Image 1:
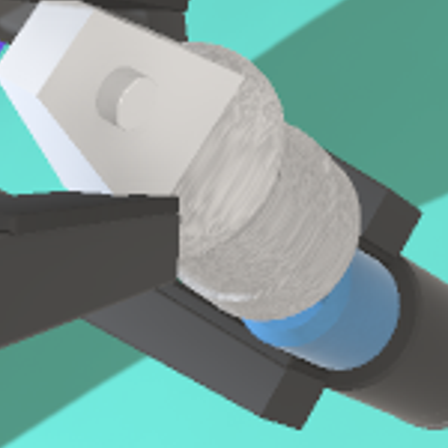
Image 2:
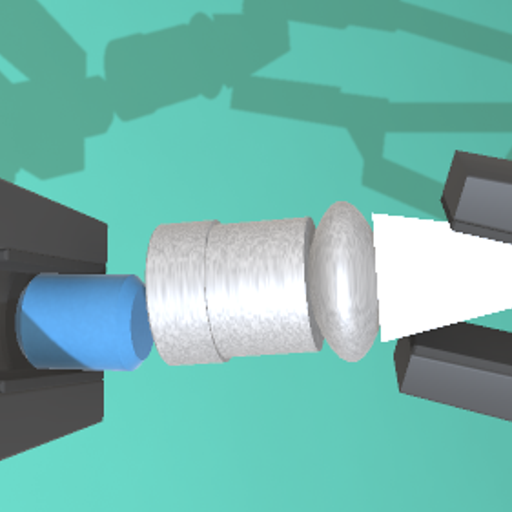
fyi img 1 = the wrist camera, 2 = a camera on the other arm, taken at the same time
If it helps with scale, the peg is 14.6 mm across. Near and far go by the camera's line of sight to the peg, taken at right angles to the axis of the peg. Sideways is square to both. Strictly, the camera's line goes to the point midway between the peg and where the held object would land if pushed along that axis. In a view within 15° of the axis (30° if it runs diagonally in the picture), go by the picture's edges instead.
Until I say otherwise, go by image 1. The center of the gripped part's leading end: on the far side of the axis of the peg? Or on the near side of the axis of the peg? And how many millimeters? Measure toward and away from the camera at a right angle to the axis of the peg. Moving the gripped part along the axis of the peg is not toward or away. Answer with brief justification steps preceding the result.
Image 1: leading end at [274, 231], peg at [287, 281]
Image 2: leading end at [166, 295], peg at [143, 322]
Let g be the gap along the axis, d the offset away from image 1's camera, and s the offset downward in image 1
s ≈ -4.2 mm
In image 1 it looks 3.9 mm out along the axis: 0.48 g + 0.87 d + 0.02 s = 3.9
In image 2 it looks 3.2 mm out along the axis: 0.94 g - 0.33 d + 0.01 s = 3.2
Solving: g = 4.2 mm, d = 2.2 mm
Final answer: 2.2 mm to the far side
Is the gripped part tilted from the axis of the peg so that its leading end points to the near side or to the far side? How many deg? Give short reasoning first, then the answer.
If it were straight, the gripped part would be seen about 30° from end-on
It's seen about 28° from end-on
Its rear end leans 30 - 28 = 2° to the near side, so its leading end points to the far side
Final answer: 2° to the far side
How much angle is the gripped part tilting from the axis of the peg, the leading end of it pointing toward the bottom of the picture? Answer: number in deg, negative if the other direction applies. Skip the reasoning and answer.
5
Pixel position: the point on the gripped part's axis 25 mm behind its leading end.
[184, 156]
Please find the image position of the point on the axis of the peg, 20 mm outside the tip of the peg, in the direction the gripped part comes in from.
[205, 238]
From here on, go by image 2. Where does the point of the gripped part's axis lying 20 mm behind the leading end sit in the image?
[298, 285]
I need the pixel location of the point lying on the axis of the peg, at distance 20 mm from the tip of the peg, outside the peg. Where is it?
[272, 325]
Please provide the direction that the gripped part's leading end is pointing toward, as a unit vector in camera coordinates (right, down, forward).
[-0.98, 0.07, 0.16]
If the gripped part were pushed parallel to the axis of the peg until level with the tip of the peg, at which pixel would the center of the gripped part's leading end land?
[139, 294]
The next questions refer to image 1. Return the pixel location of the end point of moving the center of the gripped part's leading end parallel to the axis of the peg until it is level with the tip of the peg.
[290, 240]
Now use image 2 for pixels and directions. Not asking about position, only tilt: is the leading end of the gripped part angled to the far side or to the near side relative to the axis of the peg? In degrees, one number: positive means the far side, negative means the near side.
-2
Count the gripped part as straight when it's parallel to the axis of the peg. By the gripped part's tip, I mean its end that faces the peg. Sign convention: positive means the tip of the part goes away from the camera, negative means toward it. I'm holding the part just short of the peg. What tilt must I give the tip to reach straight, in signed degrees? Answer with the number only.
2
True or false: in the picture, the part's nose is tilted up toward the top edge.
False
